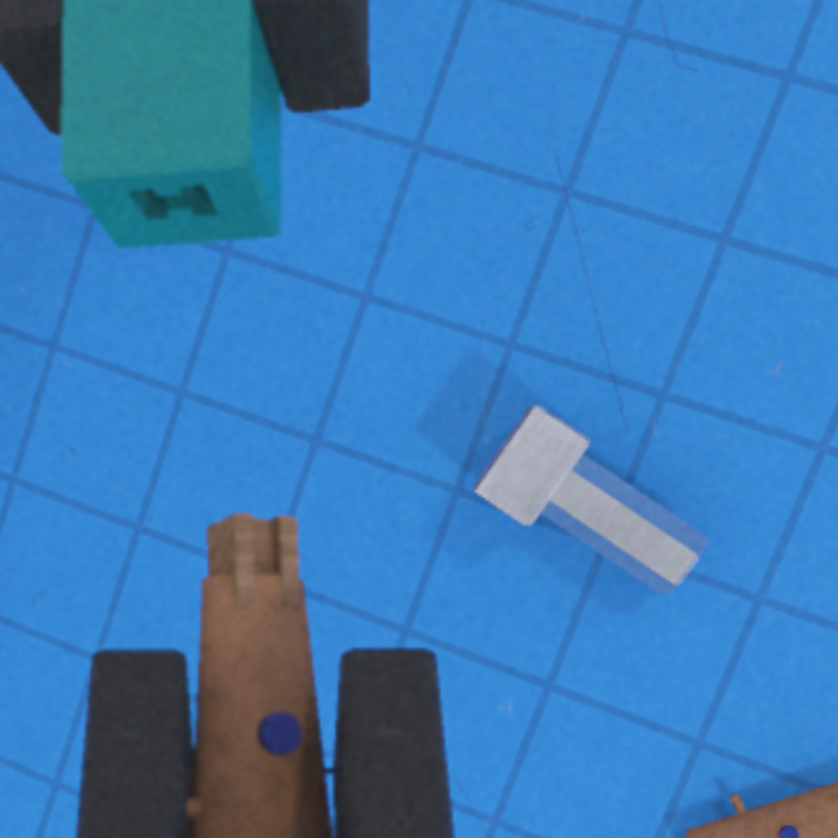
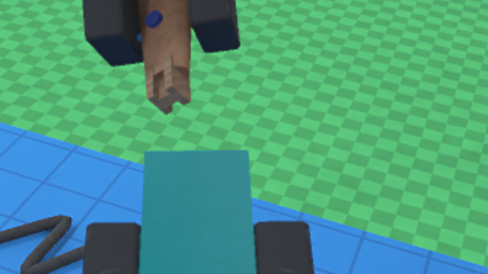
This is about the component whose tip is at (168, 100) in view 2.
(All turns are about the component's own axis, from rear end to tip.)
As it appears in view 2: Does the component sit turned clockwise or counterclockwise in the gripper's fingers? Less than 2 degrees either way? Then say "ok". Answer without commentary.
counterclockwise
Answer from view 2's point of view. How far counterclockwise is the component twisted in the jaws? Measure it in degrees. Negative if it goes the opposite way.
26.2
